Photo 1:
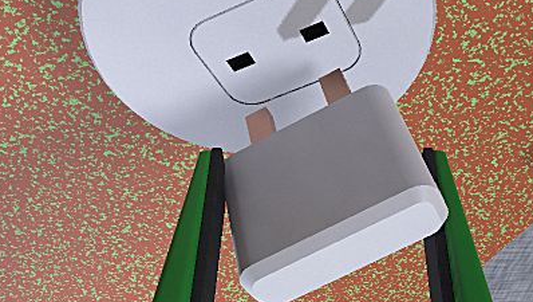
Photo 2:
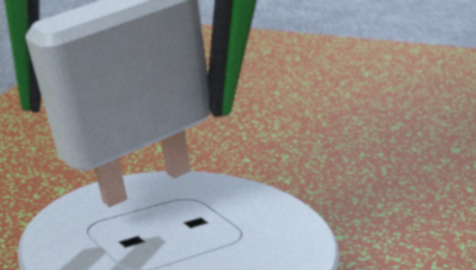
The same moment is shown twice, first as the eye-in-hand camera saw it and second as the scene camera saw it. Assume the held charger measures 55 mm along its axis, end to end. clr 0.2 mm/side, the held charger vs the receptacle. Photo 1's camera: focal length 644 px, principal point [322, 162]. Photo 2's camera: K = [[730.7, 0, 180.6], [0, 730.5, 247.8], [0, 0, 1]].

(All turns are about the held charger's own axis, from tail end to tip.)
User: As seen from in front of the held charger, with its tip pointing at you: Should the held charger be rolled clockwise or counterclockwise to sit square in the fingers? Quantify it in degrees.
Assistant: 25 degrees counterclockwise
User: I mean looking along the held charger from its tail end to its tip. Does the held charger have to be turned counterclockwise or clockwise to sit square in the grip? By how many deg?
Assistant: 25 degrees clockwise
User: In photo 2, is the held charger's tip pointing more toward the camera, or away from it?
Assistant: away
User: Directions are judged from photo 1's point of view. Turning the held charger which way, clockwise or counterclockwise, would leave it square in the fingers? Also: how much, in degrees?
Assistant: 25 degrees clockwise
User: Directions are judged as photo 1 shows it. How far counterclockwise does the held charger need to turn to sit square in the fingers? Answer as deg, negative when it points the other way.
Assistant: -25
